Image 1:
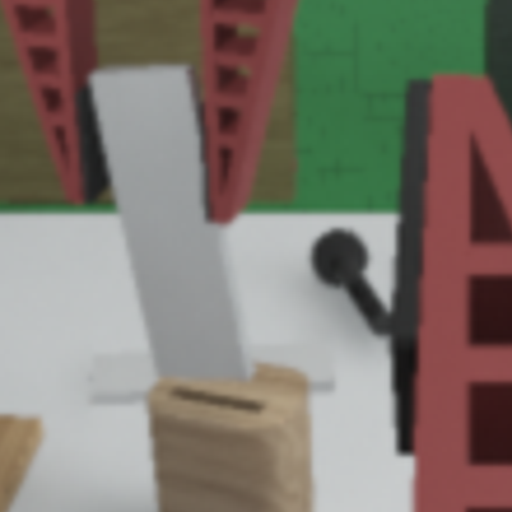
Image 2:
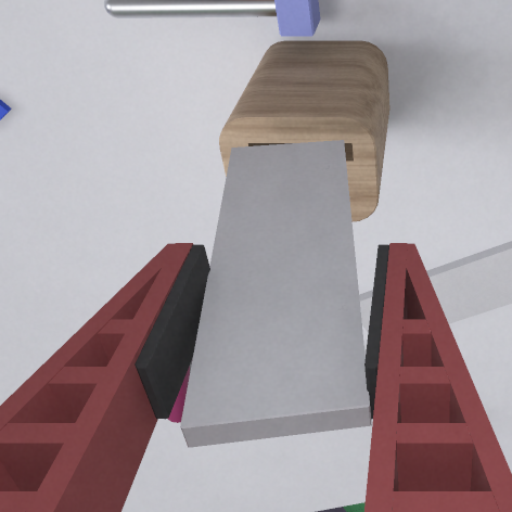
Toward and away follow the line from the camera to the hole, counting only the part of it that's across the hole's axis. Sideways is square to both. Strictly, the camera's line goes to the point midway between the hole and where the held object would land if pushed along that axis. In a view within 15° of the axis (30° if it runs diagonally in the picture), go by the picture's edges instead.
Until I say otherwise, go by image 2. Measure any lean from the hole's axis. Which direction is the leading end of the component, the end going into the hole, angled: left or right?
left
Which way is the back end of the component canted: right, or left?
It's canted right.
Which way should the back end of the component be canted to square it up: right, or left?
It should be canted left.
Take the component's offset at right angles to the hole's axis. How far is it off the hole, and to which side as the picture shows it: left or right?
2.3 mm to the left
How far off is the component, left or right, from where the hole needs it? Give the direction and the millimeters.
2.3 mm left
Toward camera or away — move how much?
4.7 mm away from the camera.
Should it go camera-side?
No.
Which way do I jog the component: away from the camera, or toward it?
away
